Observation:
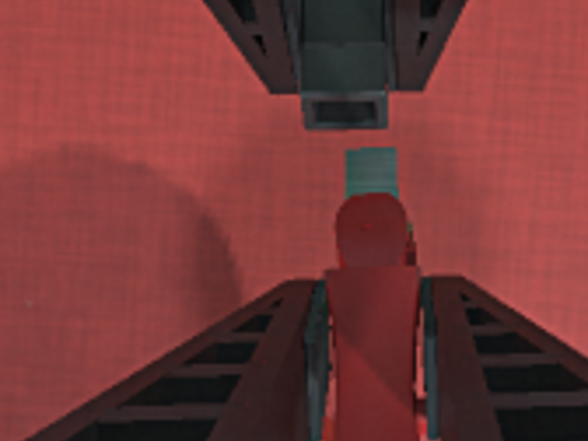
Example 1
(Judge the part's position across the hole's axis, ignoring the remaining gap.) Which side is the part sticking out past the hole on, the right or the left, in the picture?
right
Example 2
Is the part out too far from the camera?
Yes
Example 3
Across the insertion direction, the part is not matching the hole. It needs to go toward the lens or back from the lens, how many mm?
Toward the lens, 2.9 mm.
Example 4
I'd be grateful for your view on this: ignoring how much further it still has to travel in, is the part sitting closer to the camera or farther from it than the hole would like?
farther
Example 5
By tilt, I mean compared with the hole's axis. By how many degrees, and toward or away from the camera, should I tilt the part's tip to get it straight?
3 degrees, toward the camera.
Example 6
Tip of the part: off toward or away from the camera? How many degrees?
Away, 3°
